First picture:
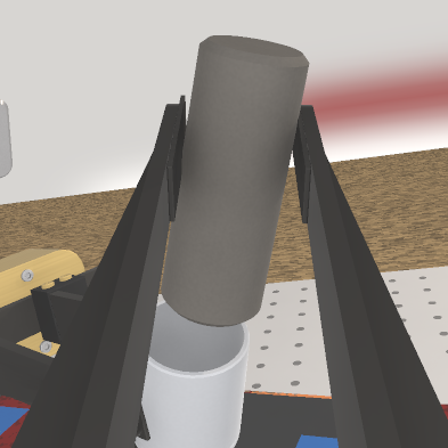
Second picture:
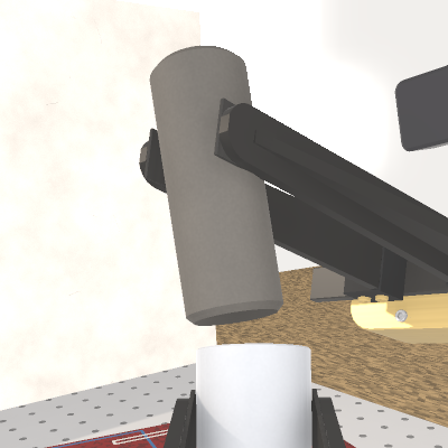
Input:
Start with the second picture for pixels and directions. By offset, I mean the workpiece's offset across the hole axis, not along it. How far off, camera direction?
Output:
1.2 mm too far from the camera.
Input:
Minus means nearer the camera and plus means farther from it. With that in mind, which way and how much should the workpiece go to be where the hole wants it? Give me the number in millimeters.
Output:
-1.2 mm
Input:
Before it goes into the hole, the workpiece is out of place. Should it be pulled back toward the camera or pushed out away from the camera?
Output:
Pulled back
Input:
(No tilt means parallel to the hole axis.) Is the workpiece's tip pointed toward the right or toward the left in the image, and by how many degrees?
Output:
Toward the right, 8.3°
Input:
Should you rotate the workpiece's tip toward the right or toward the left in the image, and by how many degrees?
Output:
Toward the left, 8.3°
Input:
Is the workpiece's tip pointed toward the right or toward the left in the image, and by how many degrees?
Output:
Toward the right, 8.3°
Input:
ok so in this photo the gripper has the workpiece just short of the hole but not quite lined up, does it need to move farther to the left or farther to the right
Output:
farther to the right
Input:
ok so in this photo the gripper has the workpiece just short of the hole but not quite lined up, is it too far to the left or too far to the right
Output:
too far to the left
